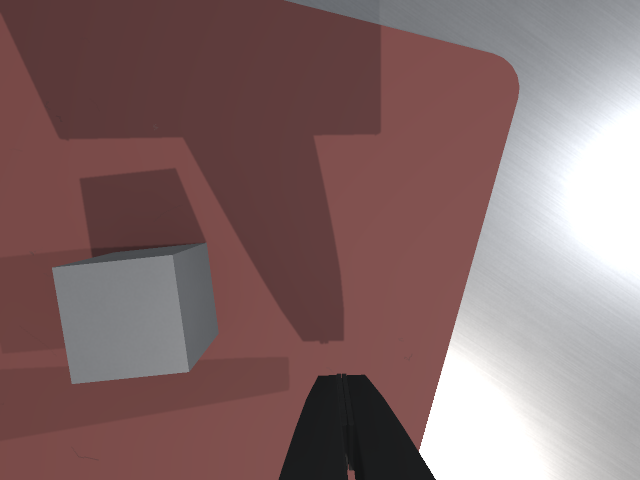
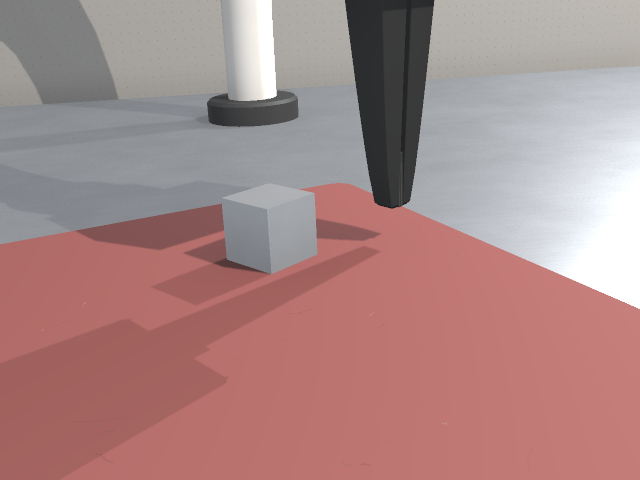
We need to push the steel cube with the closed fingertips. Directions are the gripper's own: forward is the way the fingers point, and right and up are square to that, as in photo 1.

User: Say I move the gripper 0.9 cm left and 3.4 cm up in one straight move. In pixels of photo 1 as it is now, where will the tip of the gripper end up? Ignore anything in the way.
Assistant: (310, 282)

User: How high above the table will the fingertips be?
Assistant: 1.9 cm

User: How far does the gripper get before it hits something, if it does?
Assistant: All the way

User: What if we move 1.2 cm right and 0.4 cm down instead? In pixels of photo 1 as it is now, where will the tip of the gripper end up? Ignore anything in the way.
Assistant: (381, 403)

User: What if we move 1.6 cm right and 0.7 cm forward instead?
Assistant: (390, 380)

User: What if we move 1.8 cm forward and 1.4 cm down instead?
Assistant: (339, 406)

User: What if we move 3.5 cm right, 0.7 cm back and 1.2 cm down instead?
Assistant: (464, 440)

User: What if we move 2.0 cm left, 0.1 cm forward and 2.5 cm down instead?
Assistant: (278, 466)

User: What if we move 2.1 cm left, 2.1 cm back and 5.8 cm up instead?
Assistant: (257, 200)
